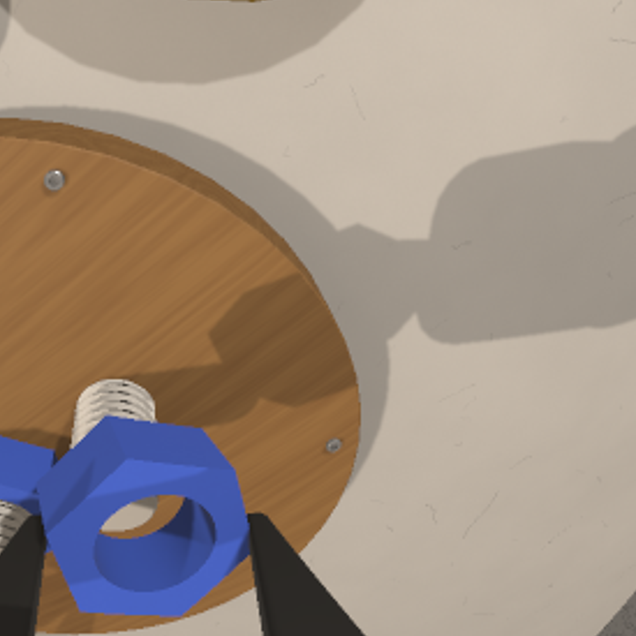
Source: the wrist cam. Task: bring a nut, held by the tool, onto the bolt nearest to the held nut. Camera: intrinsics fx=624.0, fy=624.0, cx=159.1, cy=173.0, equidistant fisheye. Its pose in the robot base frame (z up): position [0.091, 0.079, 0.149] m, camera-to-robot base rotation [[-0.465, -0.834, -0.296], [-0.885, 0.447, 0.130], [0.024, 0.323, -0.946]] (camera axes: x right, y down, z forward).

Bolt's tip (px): (110, 505)
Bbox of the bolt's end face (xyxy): [67, 476, 154, 531]
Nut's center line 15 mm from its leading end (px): (153, 539)
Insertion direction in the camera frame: [-0.02, -0.32, 0.95]
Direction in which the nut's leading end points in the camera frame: [-0.26, -0.05, 0.96]
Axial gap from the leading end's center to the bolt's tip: 6.6 mm
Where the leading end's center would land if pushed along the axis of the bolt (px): (132, 470)
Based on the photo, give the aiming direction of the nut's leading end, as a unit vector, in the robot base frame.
[-0.12, 0.34, -0.93]
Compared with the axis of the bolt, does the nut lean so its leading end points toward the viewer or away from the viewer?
Away
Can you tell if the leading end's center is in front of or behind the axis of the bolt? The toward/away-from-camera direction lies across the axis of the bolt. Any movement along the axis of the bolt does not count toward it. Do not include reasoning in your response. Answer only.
In front
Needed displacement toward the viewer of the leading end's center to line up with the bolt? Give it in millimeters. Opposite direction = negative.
-11.0
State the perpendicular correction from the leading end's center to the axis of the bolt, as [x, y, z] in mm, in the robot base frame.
[-7.3, 9.3, 0.0]
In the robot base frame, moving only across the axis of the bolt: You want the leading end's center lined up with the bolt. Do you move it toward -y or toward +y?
+y
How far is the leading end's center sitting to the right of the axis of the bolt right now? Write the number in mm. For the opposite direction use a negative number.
4.2
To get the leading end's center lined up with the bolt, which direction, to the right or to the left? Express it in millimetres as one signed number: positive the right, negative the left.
-4.2
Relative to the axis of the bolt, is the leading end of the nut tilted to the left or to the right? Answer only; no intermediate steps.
Left
